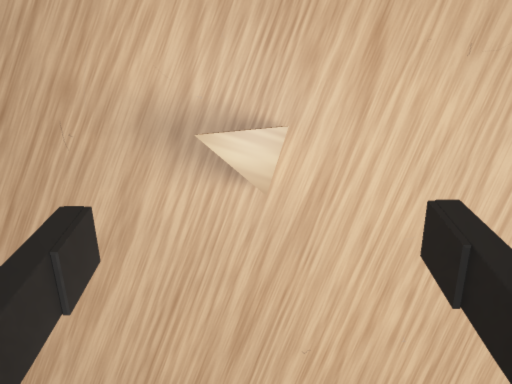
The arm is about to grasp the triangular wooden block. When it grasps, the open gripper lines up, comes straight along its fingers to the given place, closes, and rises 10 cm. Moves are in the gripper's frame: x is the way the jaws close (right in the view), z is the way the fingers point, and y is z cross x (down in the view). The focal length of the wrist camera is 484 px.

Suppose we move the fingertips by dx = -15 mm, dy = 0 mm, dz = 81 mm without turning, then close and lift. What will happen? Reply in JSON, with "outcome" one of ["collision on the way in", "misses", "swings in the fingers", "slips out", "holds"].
{"outcome": "holds"}

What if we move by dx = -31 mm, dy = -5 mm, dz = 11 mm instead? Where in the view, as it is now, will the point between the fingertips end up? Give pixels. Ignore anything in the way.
[158, 202]

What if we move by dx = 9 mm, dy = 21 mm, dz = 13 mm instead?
[286, 268]

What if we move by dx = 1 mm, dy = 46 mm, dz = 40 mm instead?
[262, 287]

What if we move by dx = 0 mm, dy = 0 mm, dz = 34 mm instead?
[258, 186]

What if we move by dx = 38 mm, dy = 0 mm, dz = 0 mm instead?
[391, 229]

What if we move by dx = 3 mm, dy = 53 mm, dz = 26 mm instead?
[269, 322]

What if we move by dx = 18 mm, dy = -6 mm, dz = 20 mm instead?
[314, 184]
